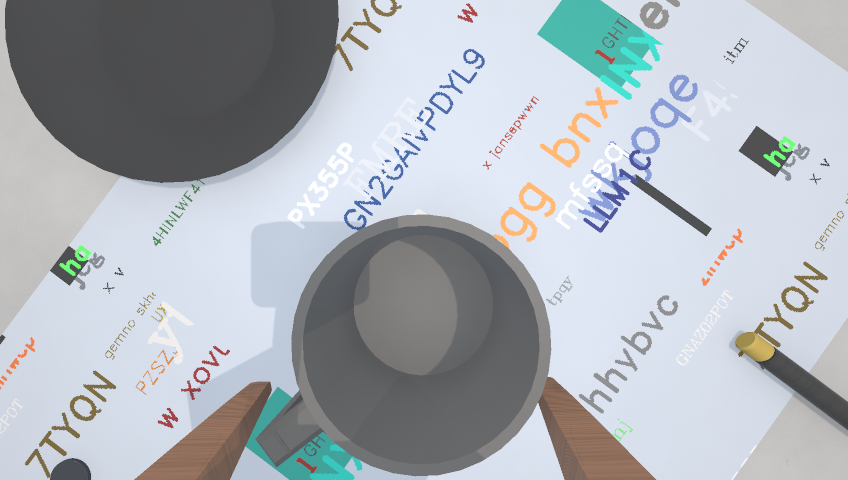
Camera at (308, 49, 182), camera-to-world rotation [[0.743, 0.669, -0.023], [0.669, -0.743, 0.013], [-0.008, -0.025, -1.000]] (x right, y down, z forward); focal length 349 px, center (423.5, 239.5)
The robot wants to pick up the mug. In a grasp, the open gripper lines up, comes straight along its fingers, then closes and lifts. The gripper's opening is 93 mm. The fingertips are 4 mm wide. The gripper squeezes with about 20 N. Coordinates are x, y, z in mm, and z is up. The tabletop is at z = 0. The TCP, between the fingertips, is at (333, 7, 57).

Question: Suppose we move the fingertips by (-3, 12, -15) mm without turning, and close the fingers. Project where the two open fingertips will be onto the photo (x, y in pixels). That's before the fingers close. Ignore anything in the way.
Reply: (303, 342) and (536, 338)

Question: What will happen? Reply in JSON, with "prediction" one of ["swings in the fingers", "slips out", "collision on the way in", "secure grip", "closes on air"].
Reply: {"prediction": "secure grip"}

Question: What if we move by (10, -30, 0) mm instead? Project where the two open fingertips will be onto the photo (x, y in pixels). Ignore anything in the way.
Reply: (234, 467) and (497, 462)

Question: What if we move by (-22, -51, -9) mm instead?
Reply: (147, 436) and (391, 432)
